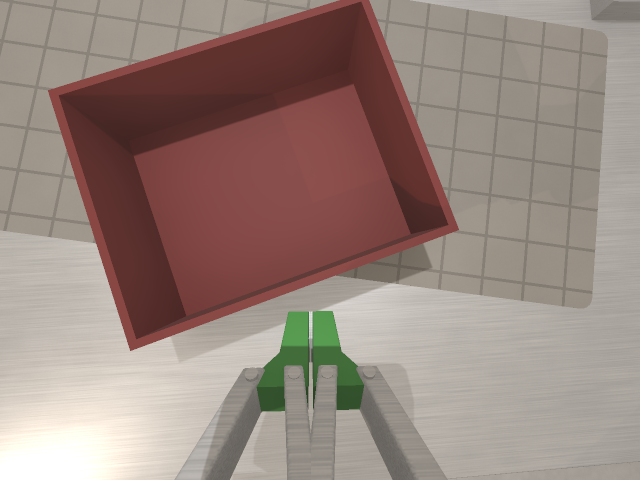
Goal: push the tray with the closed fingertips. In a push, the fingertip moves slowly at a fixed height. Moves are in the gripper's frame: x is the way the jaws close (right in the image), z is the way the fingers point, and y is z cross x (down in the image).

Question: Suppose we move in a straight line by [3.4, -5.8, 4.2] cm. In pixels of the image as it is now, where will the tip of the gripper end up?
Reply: [379, 177]

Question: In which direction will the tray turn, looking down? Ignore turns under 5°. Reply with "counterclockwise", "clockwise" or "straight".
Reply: counterclockwise
